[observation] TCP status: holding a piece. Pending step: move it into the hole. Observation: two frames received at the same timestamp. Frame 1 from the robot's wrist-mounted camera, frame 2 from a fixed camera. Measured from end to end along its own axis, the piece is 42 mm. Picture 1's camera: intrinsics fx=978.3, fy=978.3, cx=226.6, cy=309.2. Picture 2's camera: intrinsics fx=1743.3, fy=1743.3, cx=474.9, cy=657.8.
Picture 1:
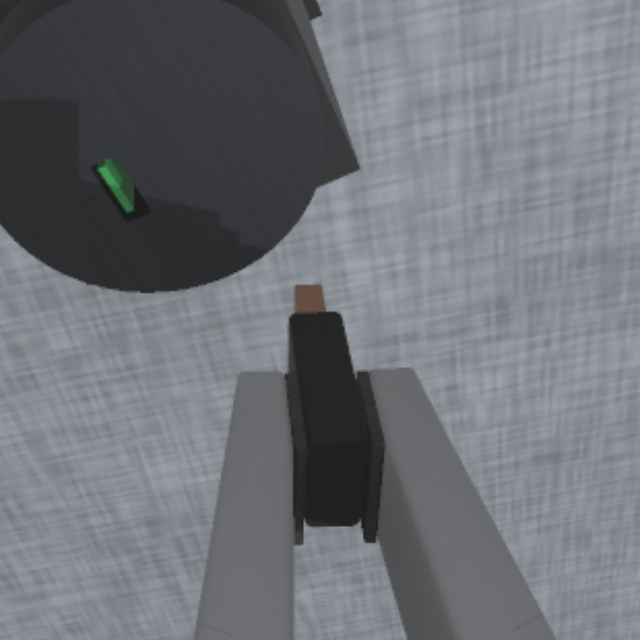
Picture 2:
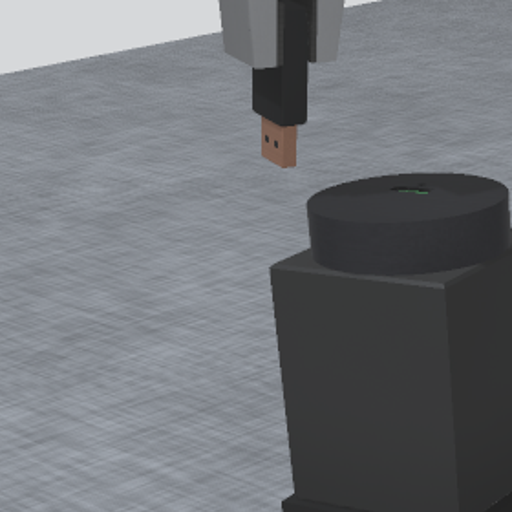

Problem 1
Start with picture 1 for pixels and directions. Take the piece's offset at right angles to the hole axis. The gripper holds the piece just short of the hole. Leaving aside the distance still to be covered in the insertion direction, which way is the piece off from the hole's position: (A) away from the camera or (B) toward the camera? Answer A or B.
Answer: A

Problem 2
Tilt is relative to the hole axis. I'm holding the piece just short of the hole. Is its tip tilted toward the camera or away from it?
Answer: Away from the camera.

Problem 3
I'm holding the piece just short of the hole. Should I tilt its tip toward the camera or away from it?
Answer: Toward the camera.

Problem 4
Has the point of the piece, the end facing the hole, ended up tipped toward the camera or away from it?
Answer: Away from it

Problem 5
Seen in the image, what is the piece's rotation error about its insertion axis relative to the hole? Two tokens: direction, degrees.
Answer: clockwise 24

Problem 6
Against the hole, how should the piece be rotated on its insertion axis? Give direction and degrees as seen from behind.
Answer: Anticlockwise 24°

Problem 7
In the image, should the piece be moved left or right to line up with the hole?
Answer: Left

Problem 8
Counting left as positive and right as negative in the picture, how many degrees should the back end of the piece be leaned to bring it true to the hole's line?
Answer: -3°

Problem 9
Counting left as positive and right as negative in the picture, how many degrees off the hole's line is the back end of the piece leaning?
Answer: 3°

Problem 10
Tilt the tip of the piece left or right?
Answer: Left
